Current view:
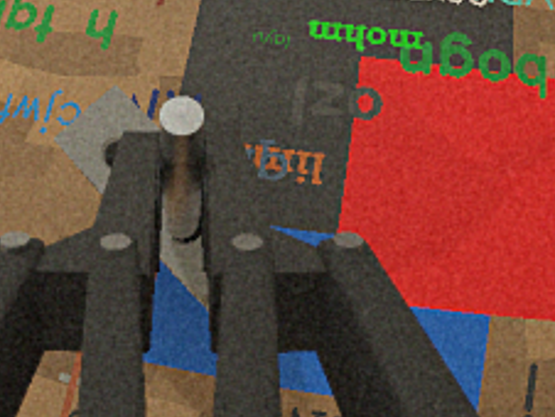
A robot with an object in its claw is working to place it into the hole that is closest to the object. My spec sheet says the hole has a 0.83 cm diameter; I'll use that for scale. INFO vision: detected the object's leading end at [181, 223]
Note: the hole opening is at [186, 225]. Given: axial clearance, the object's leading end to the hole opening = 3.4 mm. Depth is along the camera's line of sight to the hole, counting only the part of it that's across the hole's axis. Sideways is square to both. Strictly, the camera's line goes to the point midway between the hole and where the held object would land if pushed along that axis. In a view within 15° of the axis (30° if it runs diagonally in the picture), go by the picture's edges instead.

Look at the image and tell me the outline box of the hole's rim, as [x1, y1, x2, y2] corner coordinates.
[170, 210, 203, 241]

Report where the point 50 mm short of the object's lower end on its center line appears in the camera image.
[181, 132]

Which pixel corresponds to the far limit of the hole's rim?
[178, 212]

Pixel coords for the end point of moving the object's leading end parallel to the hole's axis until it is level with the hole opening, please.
[183, 227]

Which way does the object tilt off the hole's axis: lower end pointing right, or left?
left

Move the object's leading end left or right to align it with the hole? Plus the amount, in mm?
right, 1 mm
